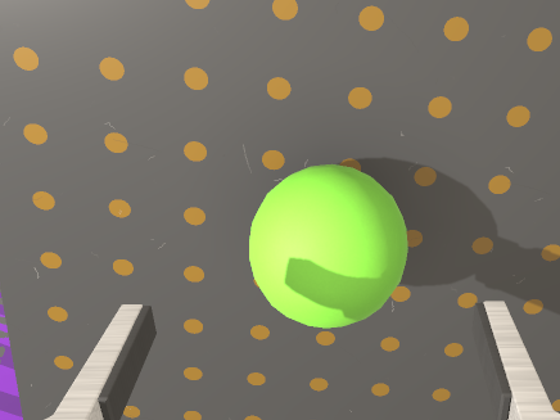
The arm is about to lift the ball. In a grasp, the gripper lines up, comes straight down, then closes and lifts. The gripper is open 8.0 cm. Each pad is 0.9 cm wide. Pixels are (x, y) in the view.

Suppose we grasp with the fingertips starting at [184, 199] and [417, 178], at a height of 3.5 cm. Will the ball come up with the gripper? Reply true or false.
false
